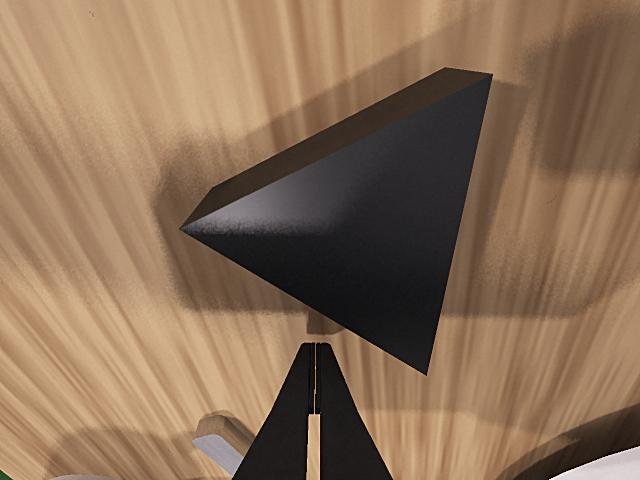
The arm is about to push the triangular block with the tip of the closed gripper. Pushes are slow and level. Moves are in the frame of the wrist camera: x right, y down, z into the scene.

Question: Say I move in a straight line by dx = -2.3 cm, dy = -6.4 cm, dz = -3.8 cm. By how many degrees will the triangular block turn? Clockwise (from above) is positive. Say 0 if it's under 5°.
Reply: 25
